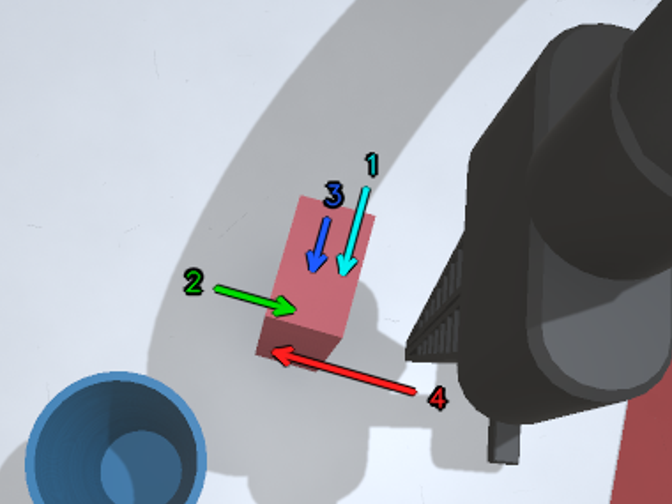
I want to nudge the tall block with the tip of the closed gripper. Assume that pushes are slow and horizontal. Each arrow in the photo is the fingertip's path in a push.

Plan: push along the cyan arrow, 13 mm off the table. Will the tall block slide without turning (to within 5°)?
No

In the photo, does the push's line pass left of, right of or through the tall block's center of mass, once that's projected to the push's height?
Right of it

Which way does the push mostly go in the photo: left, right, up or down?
down
